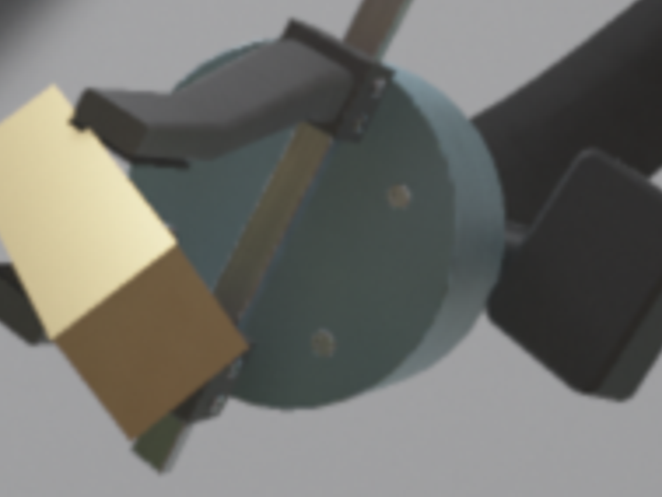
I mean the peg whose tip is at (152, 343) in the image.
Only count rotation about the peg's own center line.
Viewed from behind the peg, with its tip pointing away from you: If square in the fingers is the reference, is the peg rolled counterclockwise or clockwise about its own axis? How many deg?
counterclockwise, 29°
